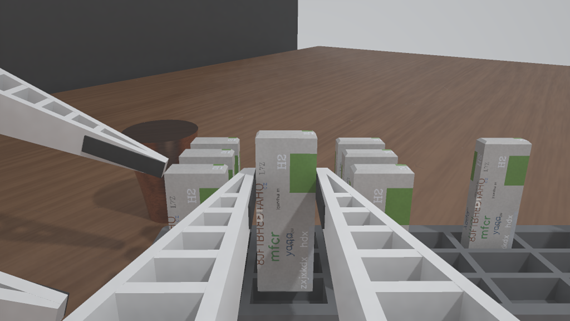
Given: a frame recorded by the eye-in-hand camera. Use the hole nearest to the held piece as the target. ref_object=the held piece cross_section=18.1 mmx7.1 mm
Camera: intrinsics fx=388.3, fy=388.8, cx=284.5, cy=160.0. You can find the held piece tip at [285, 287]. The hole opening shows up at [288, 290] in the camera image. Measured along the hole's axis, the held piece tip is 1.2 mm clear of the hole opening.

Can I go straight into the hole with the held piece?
Yes. It's lined up and straight, so slide it straight in.
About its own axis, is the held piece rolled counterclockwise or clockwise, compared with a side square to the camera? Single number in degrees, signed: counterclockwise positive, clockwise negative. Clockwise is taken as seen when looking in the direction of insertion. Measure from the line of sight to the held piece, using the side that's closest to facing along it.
1
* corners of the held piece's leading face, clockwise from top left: [261, 282], [308, 282], [309, 291], [260, 291]
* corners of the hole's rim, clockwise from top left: [252, 278], [323, 277], [328, 303], [249, 303]
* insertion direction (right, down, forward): [0.00, 0.96, 0.30]
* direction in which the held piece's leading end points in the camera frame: [-0.01, 0.96, 0.29]
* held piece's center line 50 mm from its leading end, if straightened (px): [285, 144]
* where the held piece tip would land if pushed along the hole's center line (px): [285, 290]
